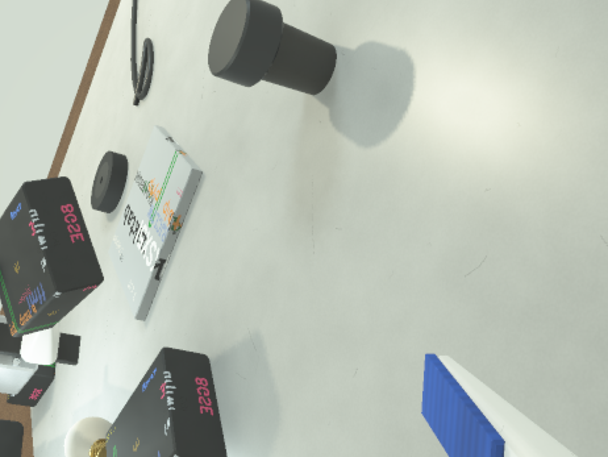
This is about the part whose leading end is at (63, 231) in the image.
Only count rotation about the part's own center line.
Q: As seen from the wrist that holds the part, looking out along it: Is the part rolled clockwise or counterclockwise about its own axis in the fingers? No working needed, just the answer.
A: Clockwise
